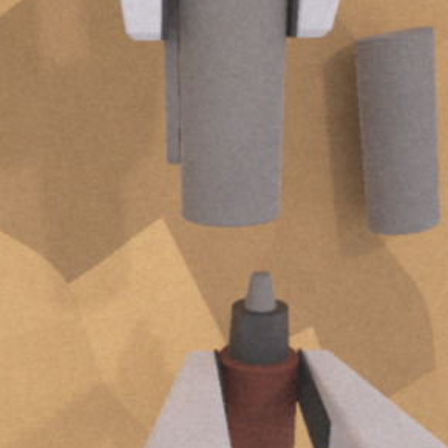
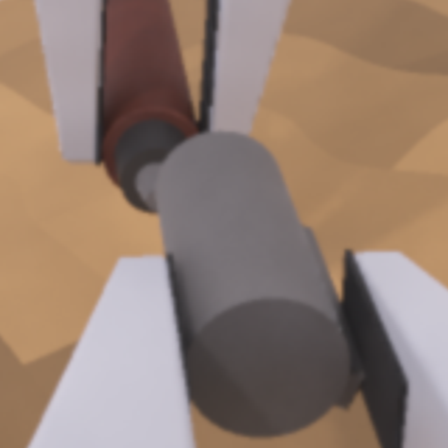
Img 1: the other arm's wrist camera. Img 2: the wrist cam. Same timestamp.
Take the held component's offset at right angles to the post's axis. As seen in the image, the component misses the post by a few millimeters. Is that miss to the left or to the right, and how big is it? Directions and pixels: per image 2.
To the right, 9.0 mm
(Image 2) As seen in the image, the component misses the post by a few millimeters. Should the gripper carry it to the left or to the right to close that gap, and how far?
To the left, 9.0 mm
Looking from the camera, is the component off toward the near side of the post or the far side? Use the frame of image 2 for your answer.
Near side
